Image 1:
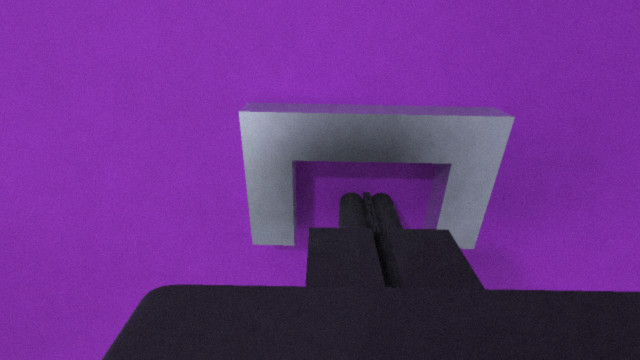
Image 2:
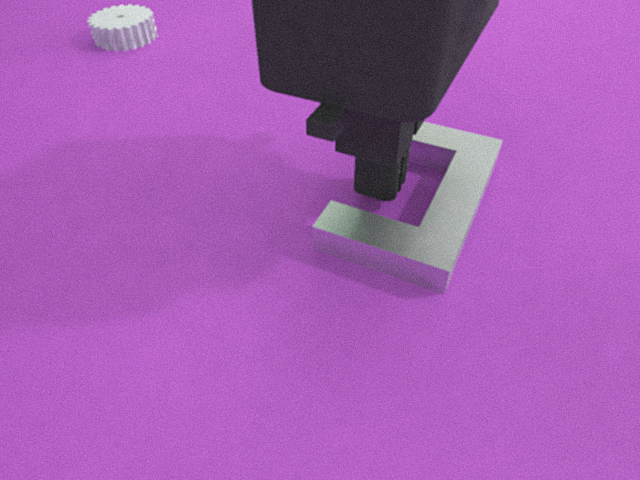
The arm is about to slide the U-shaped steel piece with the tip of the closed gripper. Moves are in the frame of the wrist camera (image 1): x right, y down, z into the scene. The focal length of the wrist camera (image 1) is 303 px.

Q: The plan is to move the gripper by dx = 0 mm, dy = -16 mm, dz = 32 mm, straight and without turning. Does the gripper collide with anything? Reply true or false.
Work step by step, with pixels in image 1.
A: Path of the gripper's tip: [364, 212] to [356, 174]
Height above the table: 5 mm to -31 mm
After 6 mm, a finger hits the table at [367, 185].
Answer: true

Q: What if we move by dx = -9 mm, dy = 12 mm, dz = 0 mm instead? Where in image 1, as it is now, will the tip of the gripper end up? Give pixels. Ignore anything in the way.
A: [343, 241]
